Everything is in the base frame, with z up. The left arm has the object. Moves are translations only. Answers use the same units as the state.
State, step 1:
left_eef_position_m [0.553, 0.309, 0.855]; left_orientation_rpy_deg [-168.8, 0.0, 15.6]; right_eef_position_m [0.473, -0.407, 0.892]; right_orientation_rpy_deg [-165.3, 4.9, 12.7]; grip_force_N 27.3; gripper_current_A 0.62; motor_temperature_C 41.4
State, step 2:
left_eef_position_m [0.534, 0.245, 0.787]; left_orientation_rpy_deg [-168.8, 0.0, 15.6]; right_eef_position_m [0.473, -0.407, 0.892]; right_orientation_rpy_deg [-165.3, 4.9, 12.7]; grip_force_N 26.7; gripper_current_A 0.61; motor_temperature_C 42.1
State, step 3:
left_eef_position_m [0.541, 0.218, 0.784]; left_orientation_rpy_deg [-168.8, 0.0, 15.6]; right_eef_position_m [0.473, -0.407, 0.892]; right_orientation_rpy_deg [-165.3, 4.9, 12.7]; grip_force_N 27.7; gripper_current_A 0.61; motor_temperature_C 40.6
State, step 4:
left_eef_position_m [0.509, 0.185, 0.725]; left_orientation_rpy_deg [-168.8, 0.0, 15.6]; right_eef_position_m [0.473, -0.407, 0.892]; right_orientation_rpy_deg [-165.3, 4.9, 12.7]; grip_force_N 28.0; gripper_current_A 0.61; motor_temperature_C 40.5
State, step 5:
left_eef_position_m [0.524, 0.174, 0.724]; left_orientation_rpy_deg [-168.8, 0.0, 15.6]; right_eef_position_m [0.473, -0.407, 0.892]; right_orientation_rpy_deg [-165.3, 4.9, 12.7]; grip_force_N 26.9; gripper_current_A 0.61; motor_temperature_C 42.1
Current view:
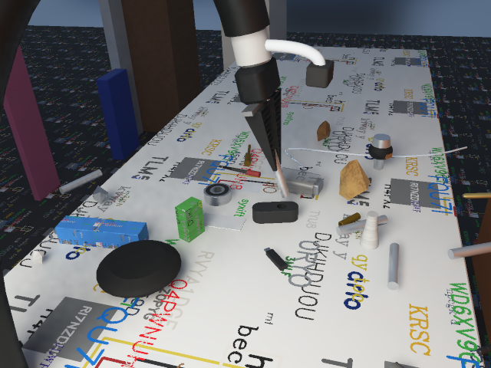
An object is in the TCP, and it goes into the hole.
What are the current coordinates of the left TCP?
[0.524, 0.174, 0.724]
